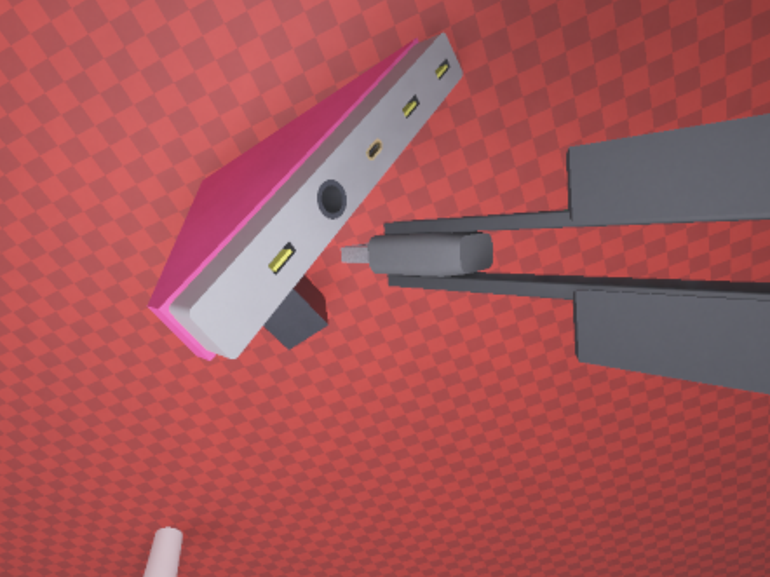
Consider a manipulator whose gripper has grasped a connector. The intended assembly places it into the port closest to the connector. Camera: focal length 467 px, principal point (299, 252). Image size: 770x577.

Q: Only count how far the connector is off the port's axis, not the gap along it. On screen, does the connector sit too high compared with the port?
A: Yes

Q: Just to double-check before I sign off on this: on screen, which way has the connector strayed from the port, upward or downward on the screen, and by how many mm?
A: Upward, 1.9 mm

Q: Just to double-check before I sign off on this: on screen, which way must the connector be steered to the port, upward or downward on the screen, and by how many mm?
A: Downward, 1.9 mm

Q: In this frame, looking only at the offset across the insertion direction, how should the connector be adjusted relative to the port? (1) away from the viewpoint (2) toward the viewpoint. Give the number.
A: 2

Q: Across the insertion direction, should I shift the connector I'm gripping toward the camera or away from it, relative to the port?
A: I should shift it toward the camera.

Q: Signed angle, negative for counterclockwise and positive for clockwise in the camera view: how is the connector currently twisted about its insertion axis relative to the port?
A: 37°
